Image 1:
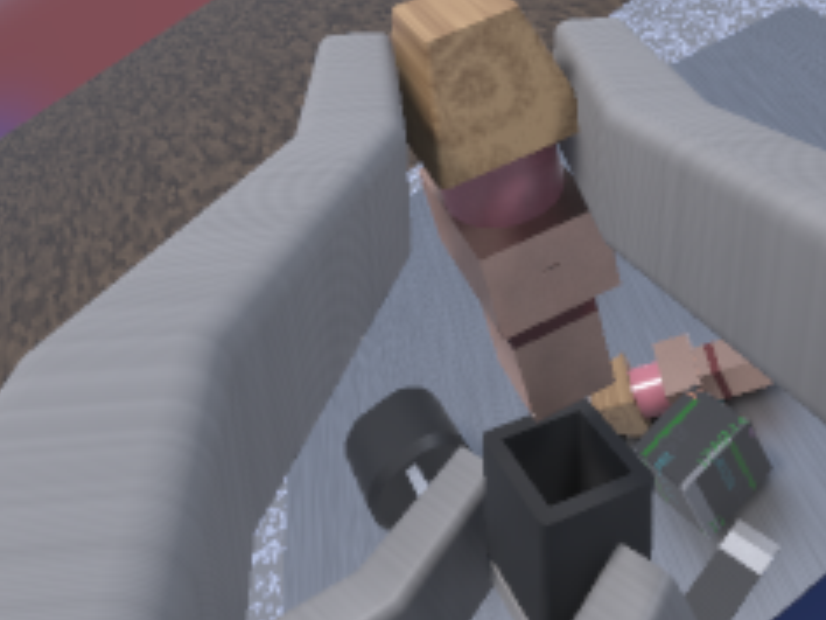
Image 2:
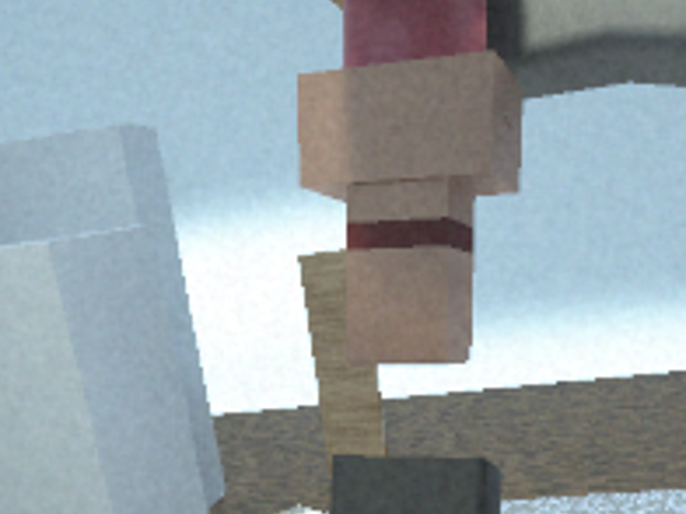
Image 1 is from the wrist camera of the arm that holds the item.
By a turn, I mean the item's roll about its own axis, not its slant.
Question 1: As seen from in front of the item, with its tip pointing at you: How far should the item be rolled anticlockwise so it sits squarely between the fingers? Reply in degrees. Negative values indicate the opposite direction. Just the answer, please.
14

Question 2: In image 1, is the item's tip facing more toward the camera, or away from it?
Away

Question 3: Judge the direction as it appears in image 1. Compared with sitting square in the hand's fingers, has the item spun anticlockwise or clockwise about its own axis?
Anticlockwise

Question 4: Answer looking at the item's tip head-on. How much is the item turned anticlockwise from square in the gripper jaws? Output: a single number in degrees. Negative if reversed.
-14
